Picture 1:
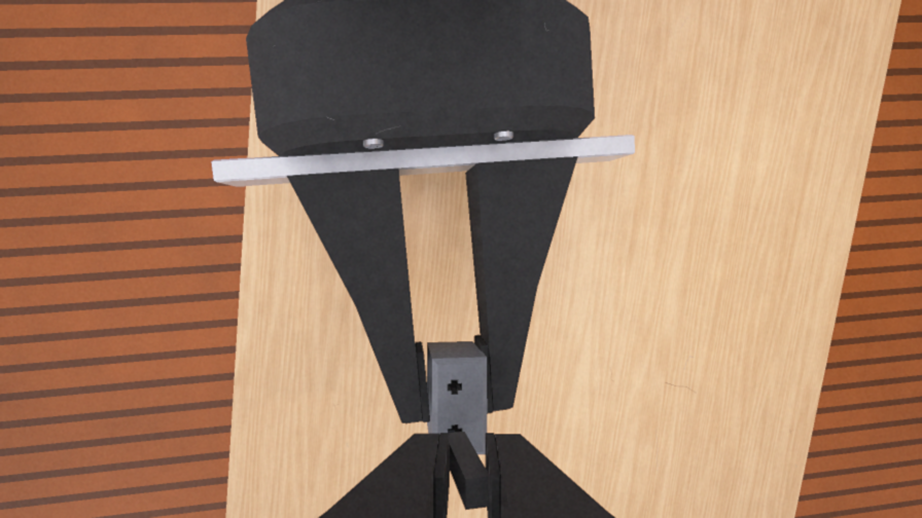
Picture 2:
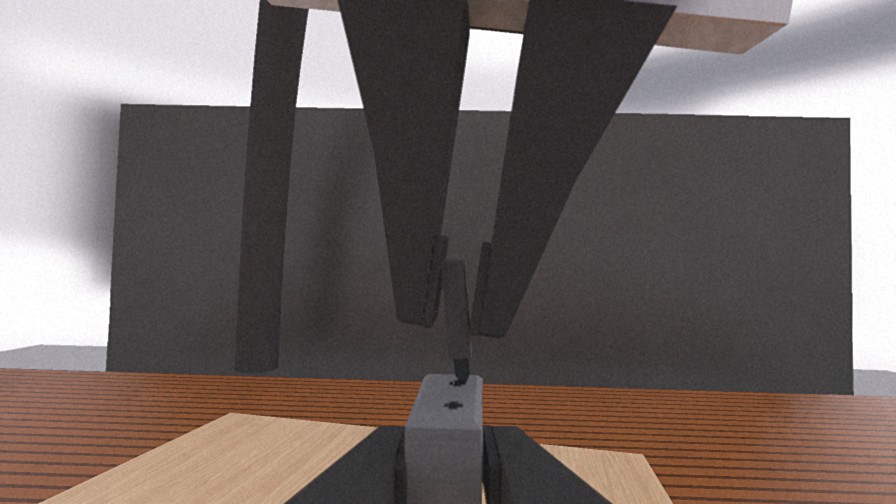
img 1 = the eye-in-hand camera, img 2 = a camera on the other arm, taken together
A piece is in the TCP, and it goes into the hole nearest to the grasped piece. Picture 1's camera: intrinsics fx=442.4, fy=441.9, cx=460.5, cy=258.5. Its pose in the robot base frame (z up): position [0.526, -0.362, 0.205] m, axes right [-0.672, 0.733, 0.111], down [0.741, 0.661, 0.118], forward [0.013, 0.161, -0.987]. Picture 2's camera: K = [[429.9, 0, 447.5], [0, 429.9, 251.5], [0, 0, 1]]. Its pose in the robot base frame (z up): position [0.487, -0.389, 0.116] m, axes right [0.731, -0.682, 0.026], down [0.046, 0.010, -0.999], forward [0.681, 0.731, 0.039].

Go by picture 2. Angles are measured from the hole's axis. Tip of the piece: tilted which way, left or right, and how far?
5° to the right
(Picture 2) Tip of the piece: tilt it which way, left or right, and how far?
5° to the left
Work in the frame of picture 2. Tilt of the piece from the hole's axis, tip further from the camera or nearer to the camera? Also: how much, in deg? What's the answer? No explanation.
Nearer, 1°
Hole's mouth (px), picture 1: (454, 432)
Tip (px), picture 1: (449, 434)
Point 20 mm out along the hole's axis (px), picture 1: (464, 464)
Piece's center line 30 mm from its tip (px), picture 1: (476, 489)
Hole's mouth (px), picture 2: (457, 383)
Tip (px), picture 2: (463, 382)
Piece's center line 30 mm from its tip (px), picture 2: (453, 265)
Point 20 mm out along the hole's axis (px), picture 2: (456, 305)
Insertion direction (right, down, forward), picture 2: [0.01, 1.00, 0.08]
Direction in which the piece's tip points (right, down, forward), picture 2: [0.09, 0.99, 0.06]
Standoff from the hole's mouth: 0.2 mm
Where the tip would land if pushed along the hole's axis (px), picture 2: (463, 383)
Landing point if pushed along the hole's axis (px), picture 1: (449, 433)
